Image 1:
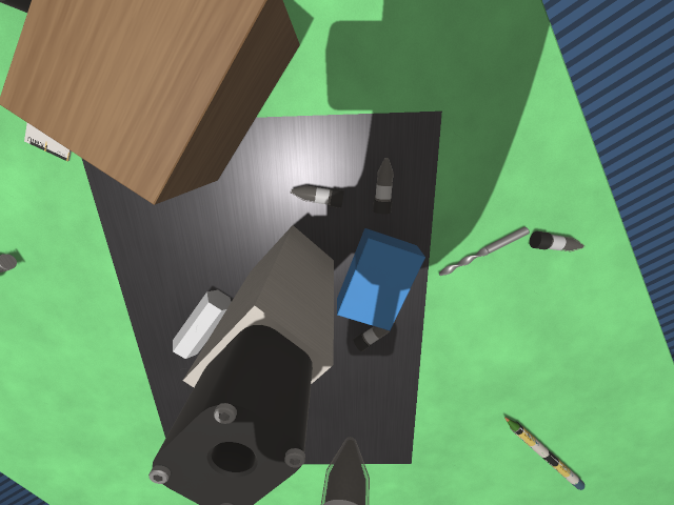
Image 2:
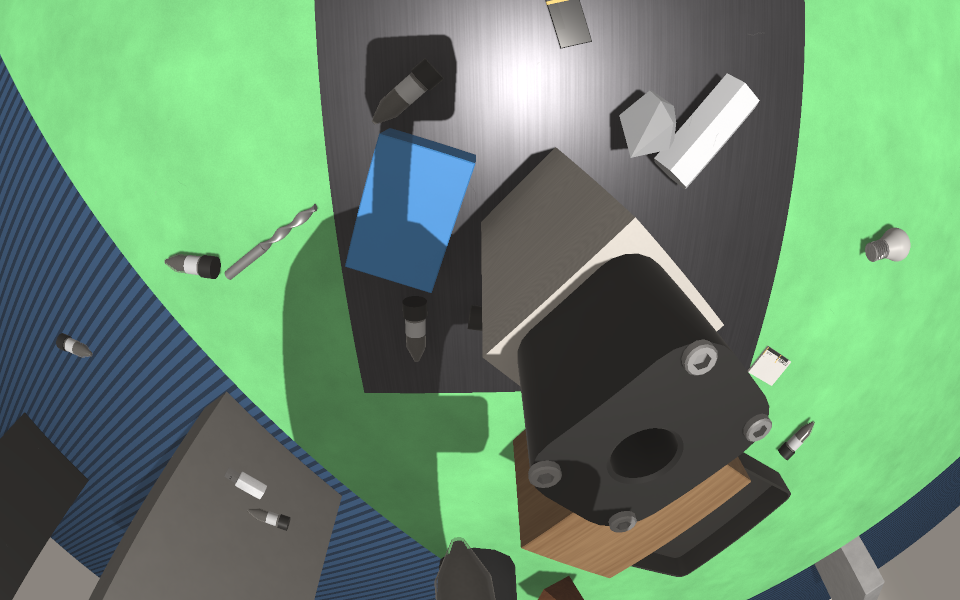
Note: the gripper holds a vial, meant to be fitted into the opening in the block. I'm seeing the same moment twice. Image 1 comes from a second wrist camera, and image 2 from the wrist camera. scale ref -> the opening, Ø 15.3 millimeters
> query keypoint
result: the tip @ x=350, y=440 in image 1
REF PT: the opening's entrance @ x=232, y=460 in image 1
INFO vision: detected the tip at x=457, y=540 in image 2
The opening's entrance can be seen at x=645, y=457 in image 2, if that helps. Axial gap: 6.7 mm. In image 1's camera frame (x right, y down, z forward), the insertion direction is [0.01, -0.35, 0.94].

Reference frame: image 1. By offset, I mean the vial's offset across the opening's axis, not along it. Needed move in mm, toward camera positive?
-24.4 mm
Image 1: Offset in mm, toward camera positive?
24.4 mm
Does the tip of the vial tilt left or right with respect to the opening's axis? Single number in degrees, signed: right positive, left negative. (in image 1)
7.5
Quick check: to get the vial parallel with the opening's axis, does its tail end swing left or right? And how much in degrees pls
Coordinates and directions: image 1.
7.5° right
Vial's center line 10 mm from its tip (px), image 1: x=347, y=474
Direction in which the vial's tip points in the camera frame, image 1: [0.15, -0.35, 0.93]
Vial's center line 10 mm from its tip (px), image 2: x=462, y=578
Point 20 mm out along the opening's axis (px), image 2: x=672, y=533
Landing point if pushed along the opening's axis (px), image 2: x=458, y=516
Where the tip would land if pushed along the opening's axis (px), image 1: x=349, y=420
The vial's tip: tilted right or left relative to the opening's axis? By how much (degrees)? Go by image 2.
7.5° left
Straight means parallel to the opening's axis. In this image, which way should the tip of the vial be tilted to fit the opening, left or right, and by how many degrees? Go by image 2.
Right, 7.5 degrees
